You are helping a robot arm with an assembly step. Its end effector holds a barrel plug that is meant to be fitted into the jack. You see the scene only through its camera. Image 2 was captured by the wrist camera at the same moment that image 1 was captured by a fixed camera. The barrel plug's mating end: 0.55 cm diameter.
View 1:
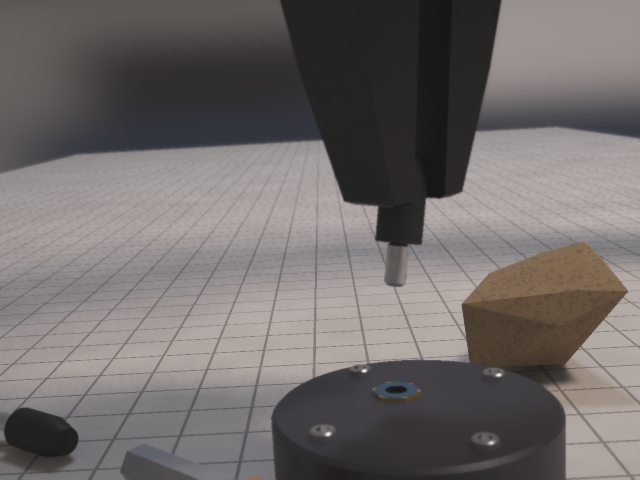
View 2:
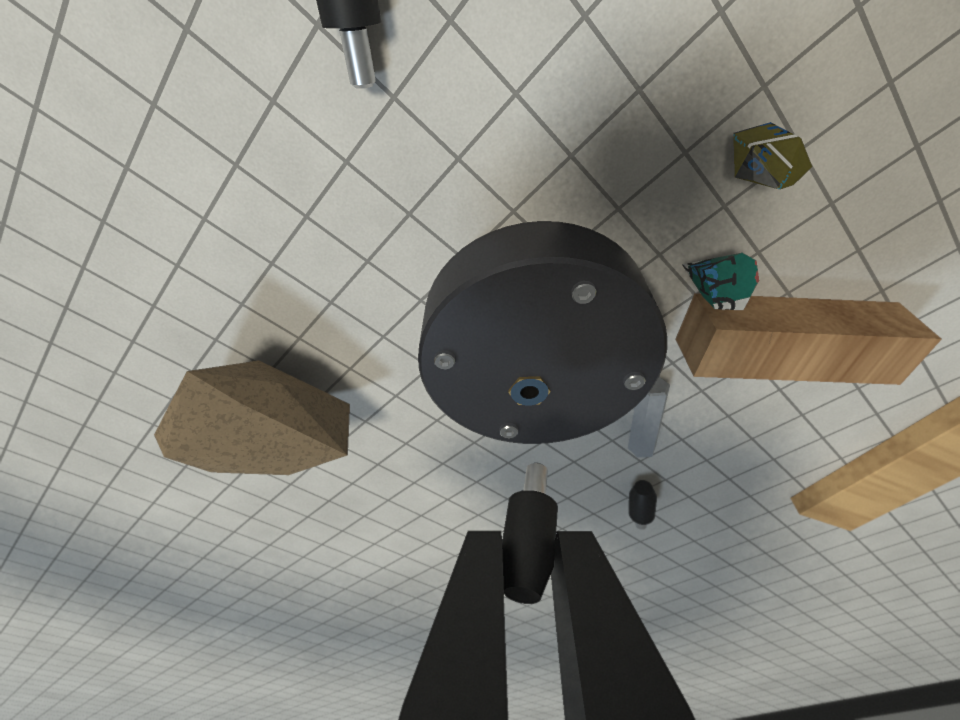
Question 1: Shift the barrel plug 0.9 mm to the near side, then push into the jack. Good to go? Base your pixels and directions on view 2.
No. That move goes the wrong way. Swing the barrel plug's back end 10° right and 2° to the far side, pivoting on its leading end. Move the barrel plug 0.9 mm to the far side. Then guide it straight in.
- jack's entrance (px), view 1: (396, 389)
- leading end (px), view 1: (394, 286)
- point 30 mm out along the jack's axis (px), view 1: (391, 276)
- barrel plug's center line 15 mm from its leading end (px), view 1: (399, 226)
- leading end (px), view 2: (537, 467)
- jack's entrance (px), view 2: (529, 392)
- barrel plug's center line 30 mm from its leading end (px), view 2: (523, 584)
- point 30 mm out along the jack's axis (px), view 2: (538, 477)
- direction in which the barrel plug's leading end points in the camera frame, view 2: [0.19, -0.65, 0.74]
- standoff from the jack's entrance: 27.6 mm
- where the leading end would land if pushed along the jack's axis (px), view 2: (529, 390)
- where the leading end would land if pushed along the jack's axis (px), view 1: (399, 390)
